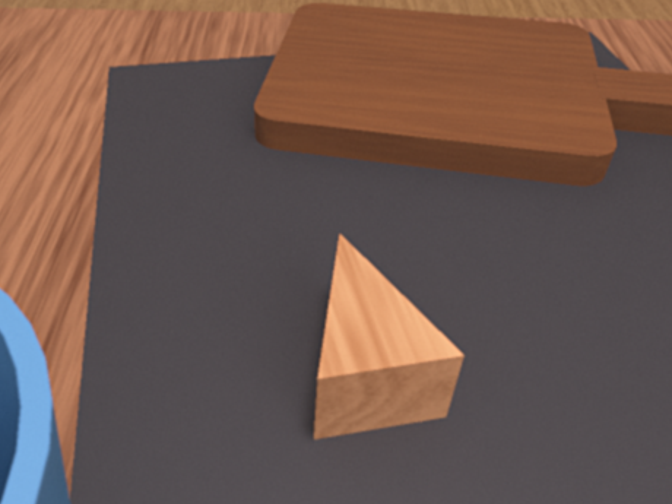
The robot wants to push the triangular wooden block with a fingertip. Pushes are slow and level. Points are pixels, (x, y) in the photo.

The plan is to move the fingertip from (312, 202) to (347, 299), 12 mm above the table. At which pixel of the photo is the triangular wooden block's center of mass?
(367, 349)

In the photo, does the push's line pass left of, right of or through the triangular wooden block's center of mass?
Through it

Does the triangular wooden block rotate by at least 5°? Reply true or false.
false
